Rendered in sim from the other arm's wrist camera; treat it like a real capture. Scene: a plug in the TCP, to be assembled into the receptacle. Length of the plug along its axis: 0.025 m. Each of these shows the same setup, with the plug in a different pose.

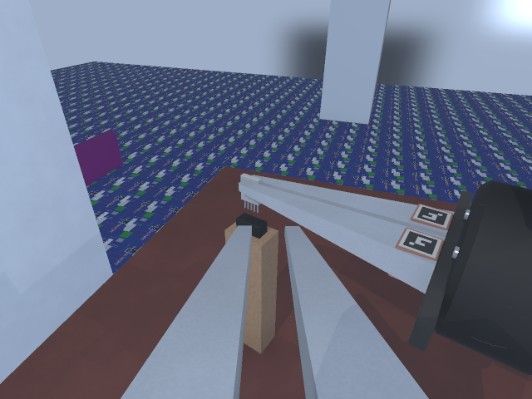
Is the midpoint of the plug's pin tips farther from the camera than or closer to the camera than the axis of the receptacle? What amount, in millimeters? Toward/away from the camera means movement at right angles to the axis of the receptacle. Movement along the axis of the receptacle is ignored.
0.0 mm
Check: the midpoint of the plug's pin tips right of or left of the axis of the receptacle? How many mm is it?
0.0 mm
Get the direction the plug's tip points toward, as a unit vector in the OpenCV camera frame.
[-0.01, 0.86, 0.52]
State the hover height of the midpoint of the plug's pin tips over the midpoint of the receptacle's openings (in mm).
7.6 mm

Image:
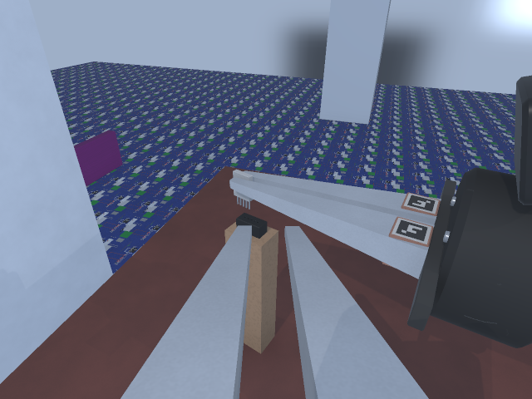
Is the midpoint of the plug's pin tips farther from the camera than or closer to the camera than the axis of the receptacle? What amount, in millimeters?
farther, 3.1 mm
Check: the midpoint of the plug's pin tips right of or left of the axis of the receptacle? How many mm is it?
left, 5.1 mm
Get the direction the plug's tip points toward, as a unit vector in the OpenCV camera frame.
[-0.01, 0.86, 0.52]
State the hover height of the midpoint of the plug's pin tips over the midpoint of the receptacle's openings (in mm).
8.8 mm

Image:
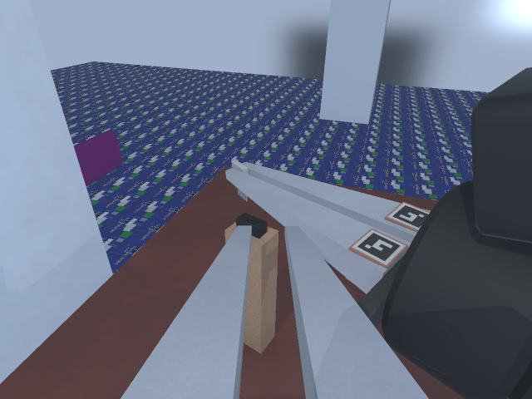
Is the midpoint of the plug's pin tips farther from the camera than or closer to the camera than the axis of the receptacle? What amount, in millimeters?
farther, 3.8 mm
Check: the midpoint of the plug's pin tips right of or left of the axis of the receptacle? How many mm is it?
left, 5.5 mm
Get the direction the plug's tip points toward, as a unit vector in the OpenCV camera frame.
[0.04, 0.84, 0.54]
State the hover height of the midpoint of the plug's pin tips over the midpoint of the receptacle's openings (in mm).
14.8 mm

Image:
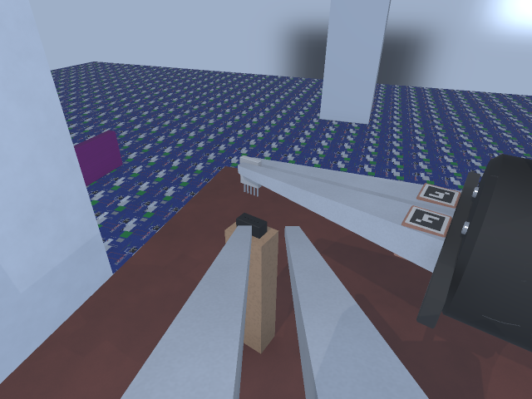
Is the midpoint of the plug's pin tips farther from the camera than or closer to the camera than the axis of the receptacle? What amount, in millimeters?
0.0 mm
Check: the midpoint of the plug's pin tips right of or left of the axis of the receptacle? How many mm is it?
0.0 mm
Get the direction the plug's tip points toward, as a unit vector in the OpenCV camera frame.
[-0.01, 0.86, 0.52]
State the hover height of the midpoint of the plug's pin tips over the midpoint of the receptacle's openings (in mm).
19.9 mm

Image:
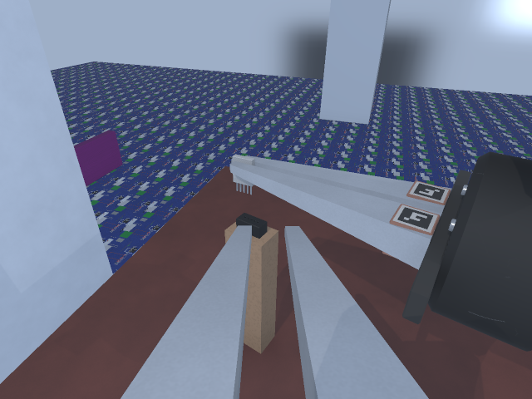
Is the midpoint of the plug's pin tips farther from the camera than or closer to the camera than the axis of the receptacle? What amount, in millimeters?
farther, 1.7 mm
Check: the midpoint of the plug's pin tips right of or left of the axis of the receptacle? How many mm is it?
left, 4.4 mm
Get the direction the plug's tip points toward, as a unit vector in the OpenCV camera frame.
[-0.01, 0.86, 0.51]
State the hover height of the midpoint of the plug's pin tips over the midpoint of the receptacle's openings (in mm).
20.2 mm

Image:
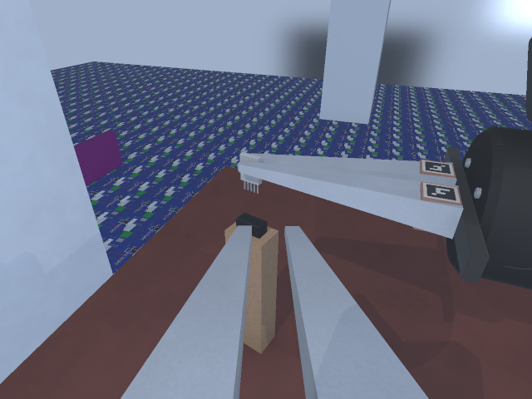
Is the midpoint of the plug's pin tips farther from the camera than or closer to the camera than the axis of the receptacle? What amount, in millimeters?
0.0 mm
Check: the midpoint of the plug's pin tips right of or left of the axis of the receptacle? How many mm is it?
right, 0.1 mm
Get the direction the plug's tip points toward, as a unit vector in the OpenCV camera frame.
[0.00, 0.86, 0.51]
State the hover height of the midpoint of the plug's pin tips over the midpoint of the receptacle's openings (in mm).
22.1 mm

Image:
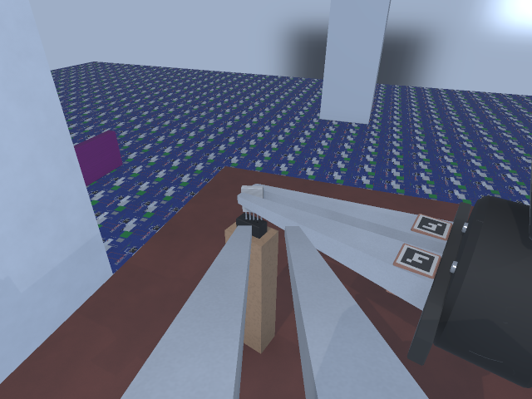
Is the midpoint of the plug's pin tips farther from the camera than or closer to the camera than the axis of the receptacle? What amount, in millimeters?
closer, 1.3 mm
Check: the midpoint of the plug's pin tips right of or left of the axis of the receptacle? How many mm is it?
right, 1.7 mm
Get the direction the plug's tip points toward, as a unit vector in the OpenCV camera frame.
[0.03, 0.87, 0.50]
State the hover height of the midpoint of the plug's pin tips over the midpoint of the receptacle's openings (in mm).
0.8 mm

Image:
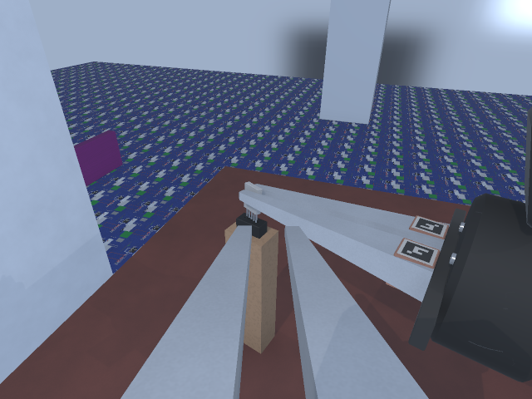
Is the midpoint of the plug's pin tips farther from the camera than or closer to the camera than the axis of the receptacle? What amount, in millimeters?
0.0 mm
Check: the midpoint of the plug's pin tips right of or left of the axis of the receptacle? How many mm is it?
0.0 mm
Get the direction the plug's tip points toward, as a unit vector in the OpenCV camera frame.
[-0.07, 0.89, 0.44]
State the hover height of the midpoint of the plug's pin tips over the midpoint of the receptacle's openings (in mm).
0.4 mm
